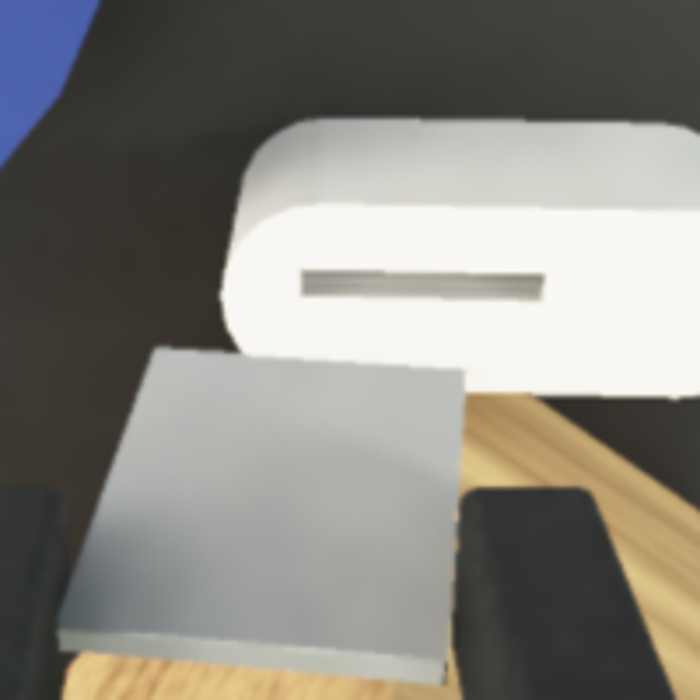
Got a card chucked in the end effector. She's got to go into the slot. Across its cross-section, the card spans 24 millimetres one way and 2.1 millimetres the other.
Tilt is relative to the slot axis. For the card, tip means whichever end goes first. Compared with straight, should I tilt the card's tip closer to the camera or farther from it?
Farther from the camera.
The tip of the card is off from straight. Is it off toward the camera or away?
toward
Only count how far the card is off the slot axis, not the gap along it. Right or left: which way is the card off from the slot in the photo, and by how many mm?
Left, 9.9 mm
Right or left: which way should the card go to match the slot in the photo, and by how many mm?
Right, 9.9 mm
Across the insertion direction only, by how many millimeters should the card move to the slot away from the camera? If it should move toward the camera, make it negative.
+11.8 mm
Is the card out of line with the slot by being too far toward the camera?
Yes
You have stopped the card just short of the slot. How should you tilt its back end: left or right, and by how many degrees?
Right, 5°
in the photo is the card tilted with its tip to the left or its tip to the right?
right
